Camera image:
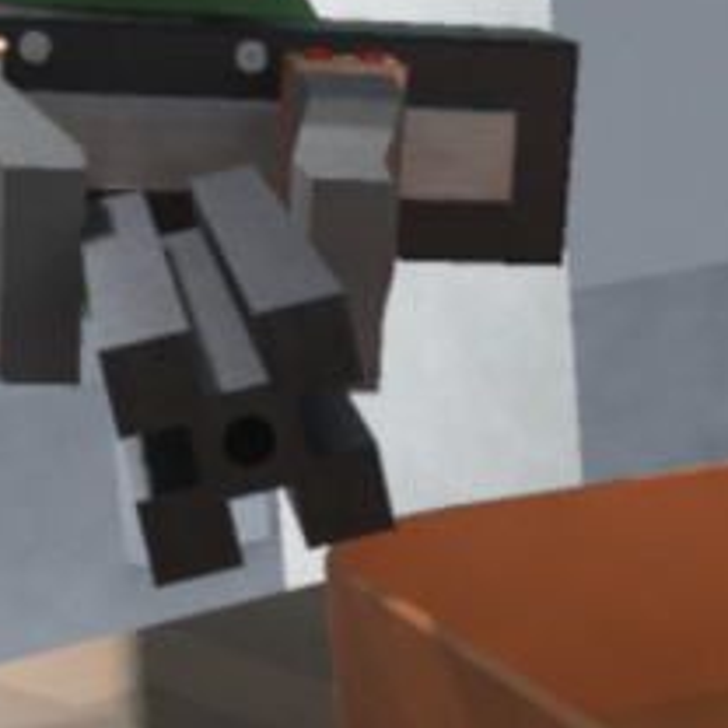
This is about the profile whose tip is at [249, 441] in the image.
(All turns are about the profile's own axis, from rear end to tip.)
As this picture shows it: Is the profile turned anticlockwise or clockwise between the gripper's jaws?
Anticlockwise
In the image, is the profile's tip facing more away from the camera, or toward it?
Toward
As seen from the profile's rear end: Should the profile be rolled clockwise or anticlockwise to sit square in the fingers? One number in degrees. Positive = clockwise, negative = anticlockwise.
-15
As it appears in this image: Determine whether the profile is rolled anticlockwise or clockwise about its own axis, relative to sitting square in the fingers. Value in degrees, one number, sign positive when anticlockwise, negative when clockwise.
15
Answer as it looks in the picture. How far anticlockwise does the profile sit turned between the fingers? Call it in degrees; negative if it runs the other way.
15
